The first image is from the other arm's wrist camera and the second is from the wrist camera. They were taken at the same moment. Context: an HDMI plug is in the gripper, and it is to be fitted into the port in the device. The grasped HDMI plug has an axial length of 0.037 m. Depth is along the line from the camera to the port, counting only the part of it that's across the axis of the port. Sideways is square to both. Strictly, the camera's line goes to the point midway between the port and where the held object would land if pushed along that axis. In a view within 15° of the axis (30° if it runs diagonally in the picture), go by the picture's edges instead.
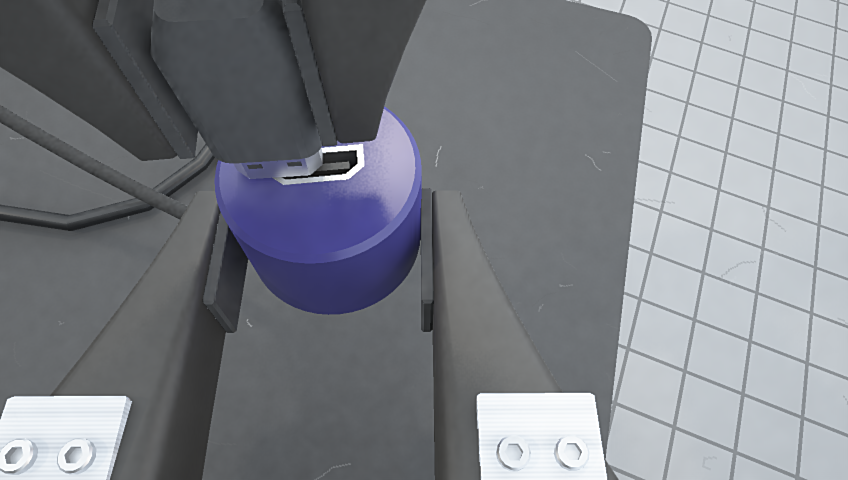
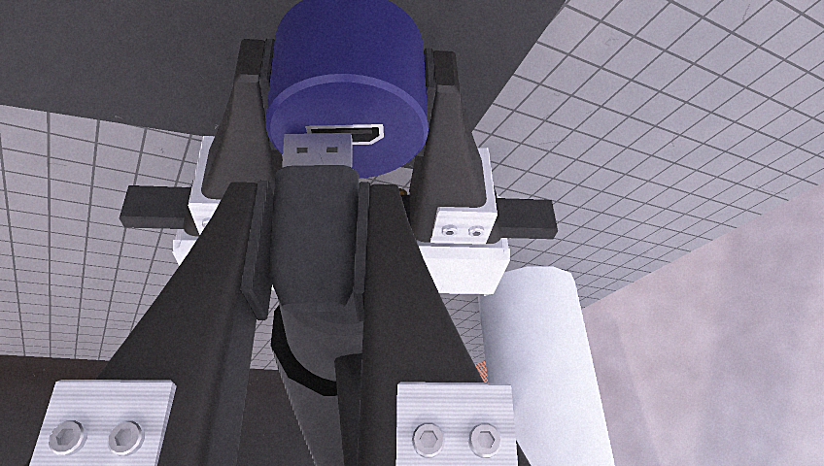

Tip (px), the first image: [280, 165]
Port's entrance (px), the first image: [315, 165]
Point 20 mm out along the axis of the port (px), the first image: [292, 82]
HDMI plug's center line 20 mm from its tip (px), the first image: [250, 94]
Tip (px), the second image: [319, 138]
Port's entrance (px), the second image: [345, 135]
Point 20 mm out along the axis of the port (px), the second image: [343, 215]
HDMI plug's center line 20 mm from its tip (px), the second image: [316, 223]
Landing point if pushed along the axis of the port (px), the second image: [319, 135]
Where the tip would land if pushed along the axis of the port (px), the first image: [281, 168]

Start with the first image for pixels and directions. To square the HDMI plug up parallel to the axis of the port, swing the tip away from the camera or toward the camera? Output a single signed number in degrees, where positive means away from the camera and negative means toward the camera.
-5.5

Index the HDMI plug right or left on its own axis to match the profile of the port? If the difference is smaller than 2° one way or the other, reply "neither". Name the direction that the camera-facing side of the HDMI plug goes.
neither
